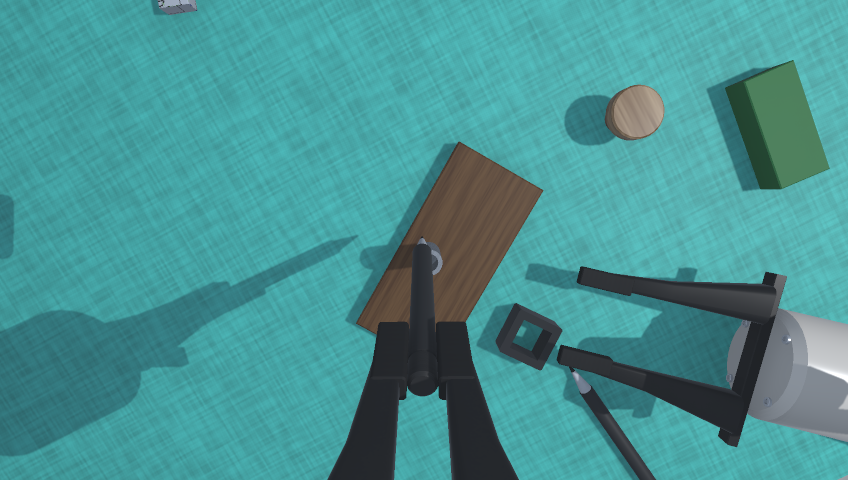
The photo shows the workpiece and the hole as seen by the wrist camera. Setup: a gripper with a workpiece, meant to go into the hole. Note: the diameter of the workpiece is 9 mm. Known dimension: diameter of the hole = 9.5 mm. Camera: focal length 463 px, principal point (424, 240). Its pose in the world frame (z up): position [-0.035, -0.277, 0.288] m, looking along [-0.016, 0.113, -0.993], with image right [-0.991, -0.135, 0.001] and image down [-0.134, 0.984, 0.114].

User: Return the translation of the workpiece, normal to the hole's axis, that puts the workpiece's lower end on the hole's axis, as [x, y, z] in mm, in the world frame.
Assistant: [-5.7, 13.6, 0.0]

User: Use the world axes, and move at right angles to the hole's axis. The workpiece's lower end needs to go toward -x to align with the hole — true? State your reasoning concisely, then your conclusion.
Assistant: Move to the right ≈ 3.8 mm, along [-0.99, -0.13, 0.00]
Move toward the bottom of the picture ≈ 14.3 mm, along [-0.13, 0.99, 0.00]
x: 3.8 × -0.99 + 14.3 × -0.13 = -5.6 mm
Answer: Yes

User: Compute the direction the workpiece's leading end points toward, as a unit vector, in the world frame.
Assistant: [0.04, -0.26, -0.96]

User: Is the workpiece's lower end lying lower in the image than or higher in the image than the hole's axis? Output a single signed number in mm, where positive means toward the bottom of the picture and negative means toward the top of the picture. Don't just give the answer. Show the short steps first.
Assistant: Leading end at (422, 237), hole at (429, 262)
Gap along the axis ≈ 5.2 mm
Pushed straight in, it lands at (422, 235)
Its miss has a component of 26.8 px toward the top of the picture
Scale that way ≈ 1.88 px/mm
Offset = 26.8 / 1.88 = 14.3 mm
Answer: -14.3

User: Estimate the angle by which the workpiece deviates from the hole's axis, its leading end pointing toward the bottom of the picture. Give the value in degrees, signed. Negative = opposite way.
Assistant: -15

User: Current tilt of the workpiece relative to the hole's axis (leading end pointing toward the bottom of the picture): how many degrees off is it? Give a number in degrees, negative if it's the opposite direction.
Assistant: -15

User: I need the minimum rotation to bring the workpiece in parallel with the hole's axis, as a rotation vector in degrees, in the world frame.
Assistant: [15, 2, 0]
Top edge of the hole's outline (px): (429, 253)
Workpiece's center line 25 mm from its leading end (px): (422, 256)
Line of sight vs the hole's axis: 9 degrees
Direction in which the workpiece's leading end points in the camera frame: [-0.01, -0.37, 0.93]
